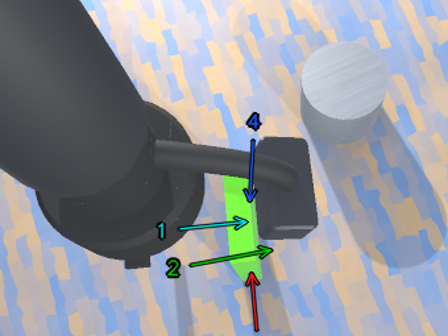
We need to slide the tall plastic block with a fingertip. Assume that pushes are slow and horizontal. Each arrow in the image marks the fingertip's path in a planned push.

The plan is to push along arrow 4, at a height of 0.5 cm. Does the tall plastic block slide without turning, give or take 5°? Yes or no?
Yes
